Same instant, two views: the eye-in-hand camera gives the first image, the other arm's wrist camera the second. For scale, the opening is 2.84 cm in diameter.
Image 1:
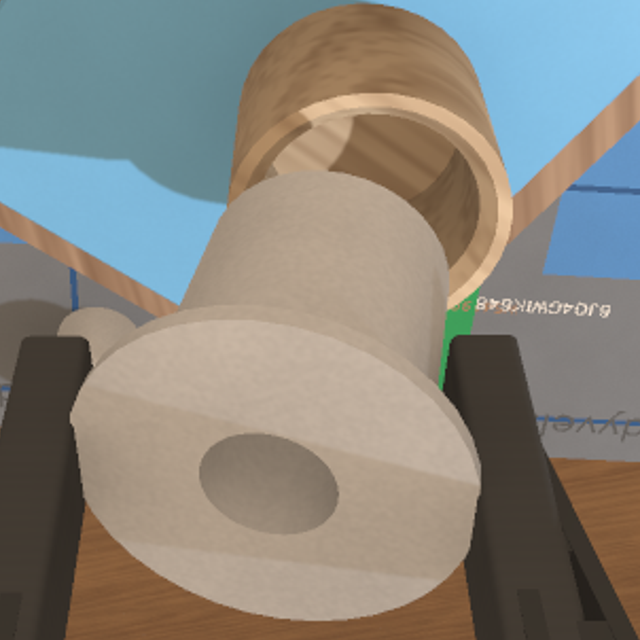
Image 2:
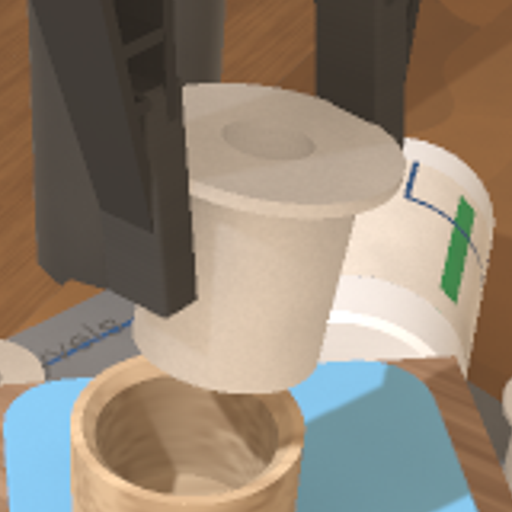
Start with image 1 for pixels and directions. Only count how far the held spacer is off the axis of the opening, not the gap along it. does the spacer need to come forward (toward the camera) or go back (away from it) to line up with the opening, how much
back, 2.1 mm

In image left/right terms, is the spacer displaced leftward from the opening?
Yes

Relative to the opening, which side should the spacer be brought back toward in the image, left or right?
Right

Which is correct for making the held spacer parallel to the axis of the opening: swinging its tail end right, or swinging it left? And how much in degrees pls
right, 10 degrees

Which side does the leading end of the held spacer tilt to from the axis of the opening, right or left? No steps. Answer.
right
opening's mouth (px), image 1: [368, 221]
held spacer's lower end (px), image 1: [326, 275]
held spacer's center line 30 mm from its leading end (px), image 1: [273, 467]
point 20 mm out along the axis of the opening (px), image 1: [377, 321]
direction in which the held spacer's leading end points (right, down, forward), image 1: [0.19, -0.55, 0.81]
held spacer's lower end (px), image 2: [225, 341]
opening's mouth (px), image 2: [186, 423]
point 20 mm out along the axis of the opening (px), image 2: [192, 319]
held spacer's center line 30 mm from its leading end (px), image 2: [265, 154]
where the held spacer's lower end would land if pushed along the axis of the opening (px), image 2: [220, 412]
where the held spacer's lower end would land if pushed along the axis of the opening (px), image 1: [325, 210]

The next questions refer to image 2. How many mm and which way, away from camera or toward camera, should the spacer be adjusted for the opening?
3.0 mm toward the camera.

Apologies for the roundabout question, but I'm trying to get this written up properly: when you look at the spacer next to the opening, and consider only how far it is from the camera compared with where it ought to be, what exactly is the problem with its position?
It's too far from the camera
